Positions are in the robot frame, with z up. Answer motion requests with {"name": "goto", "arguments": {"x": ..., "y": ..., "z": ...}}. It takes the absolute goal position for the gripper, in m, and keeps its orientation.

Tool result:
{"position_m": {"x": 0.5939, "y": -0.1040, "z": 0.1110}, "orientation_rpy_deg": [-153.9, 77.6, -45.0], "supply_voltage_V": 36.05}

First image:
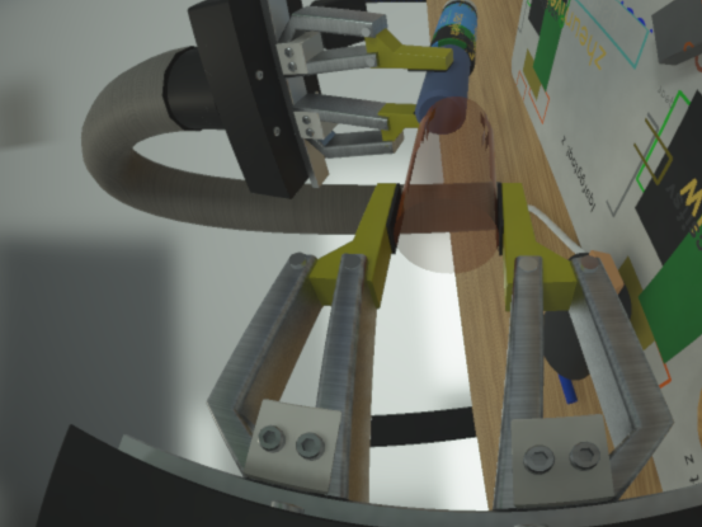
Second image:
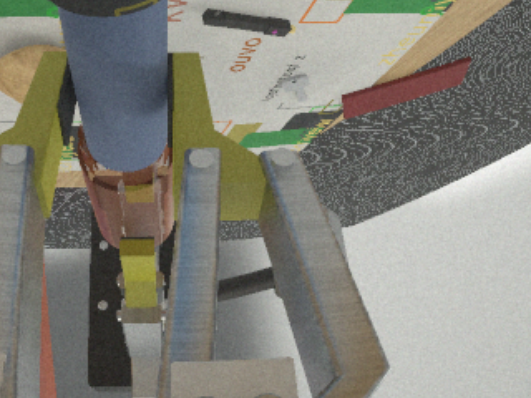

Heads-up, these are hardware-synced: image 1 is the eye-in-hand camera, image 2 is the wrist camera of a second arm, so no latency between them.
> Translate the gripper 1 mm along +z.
{"name": "goto", "arguments": {"x": 0.5939, "y": -0.1040, "z": 0.1120}}
